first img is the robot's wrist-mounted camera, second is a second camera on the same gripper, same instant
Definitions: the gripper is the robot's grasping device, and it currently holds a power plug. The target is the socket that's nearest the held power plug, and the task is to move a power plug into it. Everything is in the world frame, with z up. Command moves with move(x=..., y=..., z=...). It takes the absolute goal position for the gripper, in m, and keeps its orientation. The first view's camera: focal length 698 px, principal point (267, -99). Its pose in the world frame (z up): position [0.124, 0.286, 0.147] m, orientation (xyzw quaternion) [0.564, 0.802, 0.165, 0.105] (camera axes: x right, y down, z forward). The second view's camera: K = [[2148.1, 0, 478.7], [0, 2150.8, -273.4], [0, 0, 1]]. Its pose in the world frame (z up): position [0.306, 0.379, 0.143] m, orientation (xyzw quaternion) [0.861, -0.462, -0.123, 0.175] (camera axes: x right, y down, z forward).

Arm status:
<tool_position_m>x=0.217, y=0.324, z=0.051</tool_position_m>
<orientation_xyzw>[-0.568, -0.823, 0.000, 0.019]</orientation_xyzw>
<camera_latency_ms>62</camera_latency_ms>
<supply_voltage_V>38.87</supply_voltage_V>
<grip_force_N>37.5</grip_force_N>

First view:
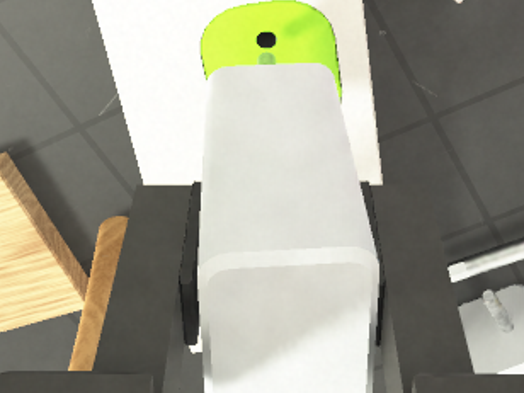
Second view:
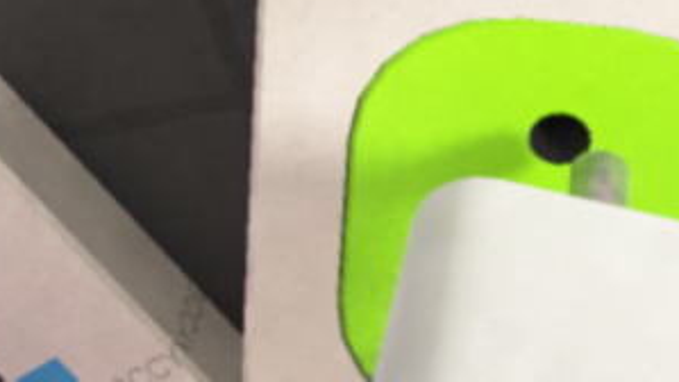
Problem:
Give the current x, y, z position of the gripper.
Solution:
x=0.217, y=0.324, z=0.051
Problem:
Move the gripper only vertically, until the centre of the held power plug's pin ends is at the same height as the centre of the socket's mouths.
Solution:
move(x=0.217, y=0.324, z=0.046)
